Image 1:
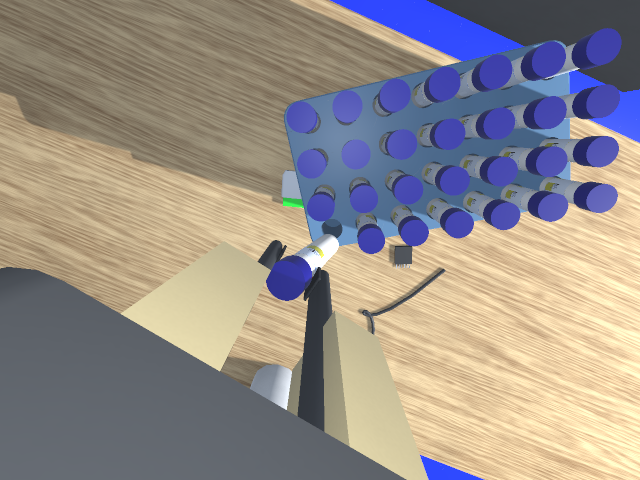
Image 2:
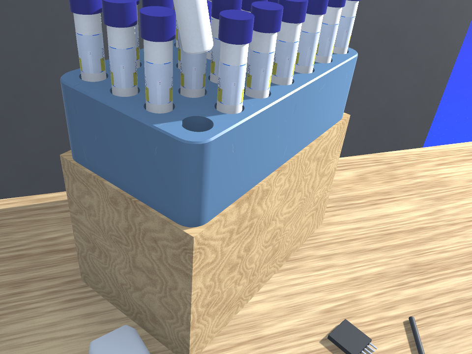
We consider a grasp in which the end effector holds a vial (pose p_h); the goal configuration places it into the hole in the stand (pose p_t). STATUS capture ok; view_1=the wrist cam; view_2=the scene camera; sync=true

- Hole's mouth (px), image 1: x=331, y=229
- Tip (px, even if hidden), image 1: x=328, y=244
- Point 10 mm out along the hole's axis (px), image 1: x=331, y=232
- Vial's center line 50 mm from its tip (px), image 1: x=309, y=260
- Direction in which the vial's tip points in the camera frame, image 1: [0.22, -0.16, 0.96]
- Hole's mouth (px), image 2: x=197, y=123
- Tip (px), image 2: x=198, y=48
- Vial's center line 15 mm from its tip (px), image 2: x=192, y=15
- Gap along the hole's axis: 40 mm
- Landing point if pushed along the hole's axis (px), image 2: x=195, y=124
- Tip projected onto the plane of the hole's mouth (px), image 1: x=330, y=229
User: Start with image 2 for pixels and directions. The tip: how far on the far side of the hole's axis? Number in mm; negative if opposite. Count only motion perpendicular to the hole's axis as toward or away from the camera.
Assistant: -1
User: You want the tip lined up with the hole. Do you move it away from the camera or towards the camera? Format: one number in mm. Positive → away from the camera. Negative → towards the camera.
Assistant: 1
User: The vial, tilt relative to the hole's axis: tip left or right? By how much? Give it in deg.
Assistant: Right, 12°
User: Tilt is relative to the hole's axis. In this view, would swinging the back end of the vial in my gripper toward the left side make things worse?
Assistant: Yes
